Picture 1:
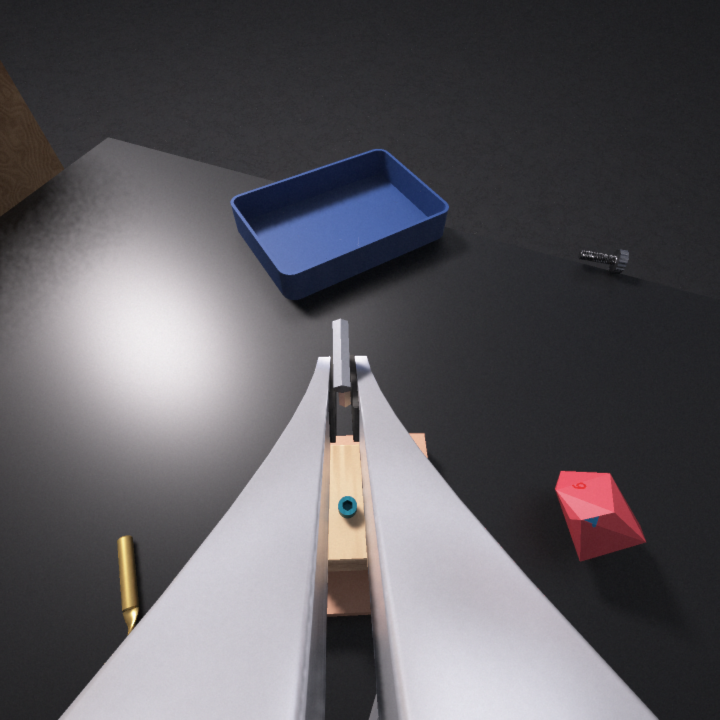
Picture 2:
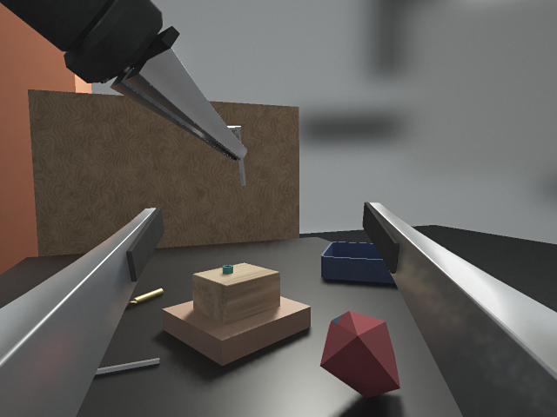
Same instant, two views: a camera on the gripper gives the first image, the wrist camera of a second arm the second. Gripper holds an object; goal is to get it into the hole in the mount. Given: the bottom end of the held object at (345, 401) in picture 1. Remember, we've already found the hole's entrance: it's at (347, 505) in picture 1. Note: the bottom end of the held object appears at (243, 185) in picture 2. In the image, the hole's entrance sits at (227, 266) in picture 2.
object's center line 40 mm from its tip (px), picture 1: (341, 345)
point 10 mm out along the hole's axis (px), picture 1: (347, 498)
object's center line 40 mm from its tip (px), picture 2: (238, 137)
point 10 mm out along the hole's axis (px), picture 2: (227, 254)
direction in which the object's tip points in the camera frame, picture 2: [0.09, 0.99, 0.14]
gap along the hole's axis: 66.1 mm
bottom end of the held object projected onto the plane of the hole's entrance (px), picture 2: (244, 262)
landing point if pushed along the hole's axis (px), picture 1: (346, 467)

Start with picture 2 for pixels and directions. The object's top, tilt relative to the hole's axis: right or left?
left

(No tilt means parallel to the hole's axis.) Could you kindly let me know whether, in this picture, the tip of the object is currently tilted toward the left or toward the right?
The tip is tilted toward the right.

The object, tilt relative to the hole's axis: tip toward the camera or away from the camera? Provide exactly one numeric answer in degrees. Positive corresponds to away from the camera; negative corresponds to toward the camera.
3

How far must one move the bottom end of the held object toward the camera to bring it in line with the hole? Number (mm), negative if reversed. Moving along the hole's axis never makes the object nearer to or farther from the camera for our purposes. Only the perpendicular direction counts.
11.1

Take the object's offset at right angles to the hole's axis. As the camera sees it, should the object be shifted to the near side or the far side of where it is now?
the near side

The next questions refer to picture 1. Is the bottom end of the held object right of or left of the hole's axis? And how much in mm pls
left, 0.2 mm

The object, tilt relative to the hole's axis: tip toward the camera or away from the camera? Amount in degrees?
away, 6 deg

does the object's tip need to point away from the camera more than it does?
no
